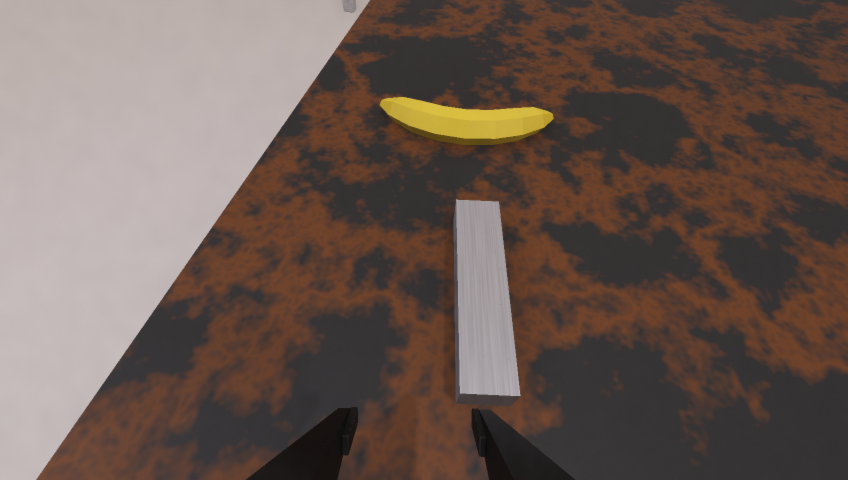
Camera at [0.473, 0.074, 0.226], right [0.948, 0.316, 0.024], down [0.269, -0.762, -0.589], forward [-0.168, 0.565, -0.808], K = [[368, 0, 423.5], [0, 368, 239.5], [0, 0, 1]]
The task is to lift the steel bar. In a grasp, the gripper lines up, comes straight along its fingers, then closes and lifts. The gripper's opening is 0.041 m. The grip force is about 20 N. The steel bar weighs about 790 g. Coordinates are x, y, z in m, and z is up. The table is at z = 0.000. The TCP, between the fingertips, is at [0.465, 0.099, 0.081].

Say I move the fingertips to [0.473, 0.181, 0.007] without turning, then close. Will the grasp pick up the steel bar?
No
